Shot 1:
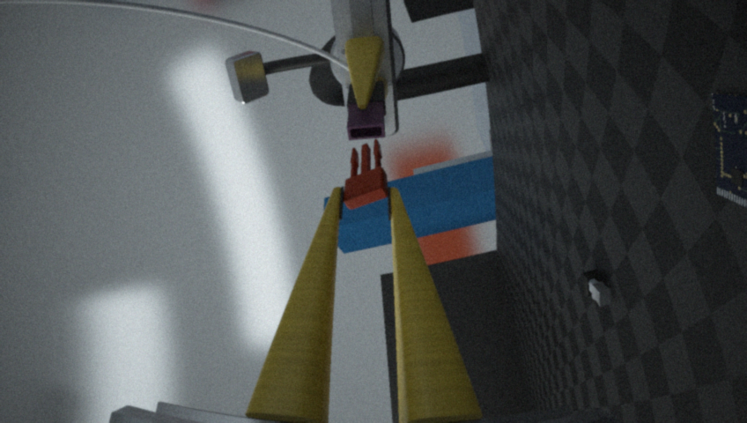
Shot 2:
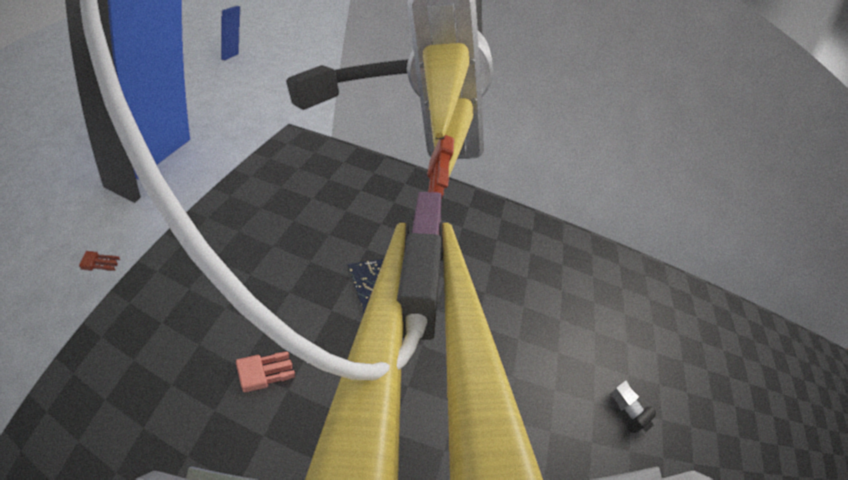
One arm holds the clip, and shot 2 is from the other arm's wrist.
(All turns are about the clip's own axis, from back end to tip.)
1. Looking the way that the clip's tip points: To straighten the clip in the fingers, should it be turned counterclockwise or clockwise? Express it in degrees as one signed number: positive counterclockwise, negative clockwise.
-27
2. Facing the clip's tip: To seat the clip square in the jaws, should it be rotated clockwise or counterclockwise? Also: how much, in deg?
Counterclockwise, 27°
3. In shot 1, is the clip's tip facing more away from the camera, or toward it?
Away
